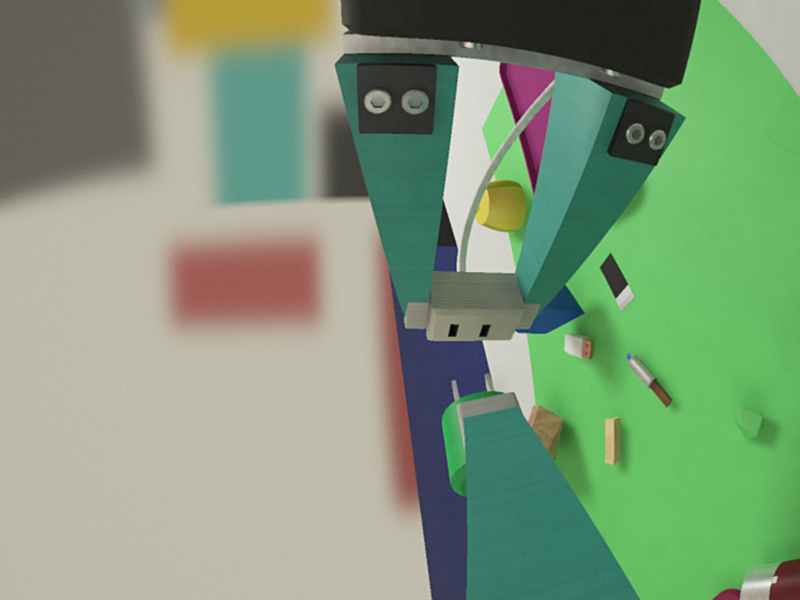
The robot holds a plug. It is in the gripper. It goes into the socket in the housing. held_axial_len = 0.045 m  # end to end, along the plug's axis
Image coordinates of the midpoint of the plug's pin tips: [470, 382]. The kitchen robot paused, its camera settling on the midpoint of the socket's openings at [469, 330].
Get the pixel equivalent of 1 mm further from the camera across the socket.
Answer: 1.5
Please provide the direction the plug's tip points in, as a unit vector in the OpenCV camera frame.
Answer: [0.00, -0.46, 0.89]
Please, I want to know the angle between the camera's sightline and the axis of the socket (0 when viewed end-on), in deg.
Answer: 55
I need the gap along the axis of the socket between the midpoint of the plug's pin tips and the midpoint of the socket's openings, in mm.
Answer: 19.0
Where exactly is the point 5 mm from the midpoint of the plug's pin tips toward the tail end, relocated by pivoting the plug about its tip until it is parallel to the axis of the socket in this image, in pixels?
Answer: [472, 394]
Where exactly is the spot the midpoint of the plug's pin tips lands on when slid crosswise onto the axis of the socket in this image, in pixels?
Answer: [475, 373]
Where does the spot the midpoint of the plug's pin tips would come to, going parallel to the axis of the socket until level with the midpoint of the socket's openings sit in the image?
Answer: [465, 341]
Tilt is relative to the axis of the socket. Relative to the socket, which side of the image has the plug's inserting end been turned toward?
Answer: Left
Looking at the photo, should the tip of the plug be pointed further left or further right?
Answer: It should be pointed further right.
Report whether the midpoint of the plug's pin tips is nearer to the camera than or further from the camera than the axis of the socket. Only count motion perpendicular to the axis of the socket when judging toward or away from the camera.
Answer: further
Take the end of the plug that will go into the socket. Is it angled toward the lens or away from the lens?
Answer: Away from the lens
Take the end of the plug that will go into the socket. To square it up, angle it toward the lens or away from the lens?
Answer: Toward the lens
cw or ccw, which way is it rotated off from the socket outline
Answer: ccw
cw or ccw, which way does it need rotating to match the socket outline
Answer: cw
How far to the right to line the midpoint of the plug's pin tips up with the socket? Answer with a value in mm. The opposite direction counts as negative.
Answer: 2.1
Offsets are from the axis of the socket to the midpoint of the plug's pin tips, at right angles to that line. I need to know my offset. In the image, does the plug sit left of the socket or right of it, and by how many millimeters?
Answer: Left of it, 2.1 mm
